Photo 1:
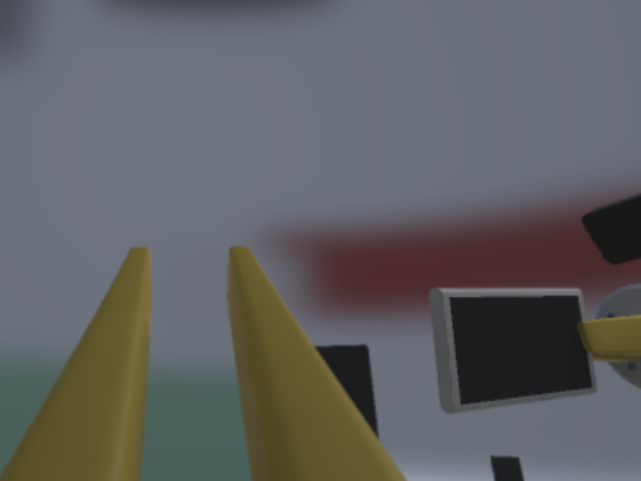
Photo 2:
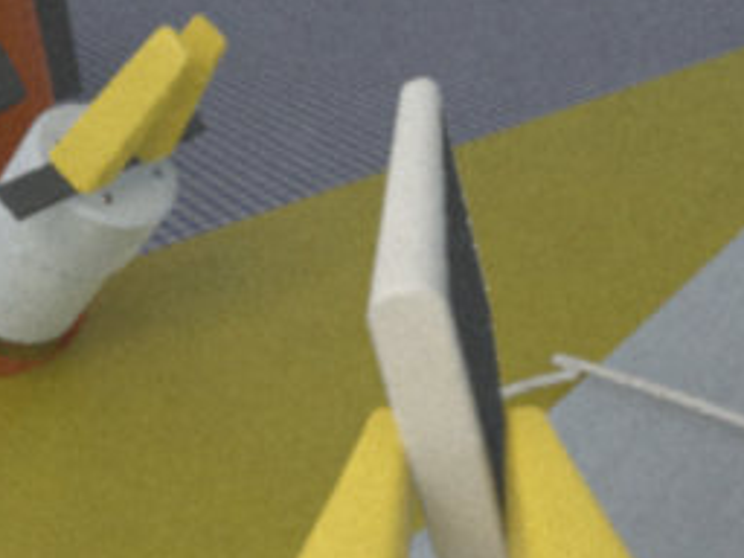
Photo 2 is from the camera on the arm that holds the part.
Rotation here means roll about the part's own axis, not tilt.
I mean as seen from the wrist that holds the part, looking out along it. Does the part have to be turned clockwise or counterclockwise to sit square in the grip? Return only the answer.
Clockwise
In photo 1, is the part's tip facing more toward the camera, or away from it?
Toward
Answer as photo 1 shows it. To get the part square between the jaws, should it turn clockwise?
No
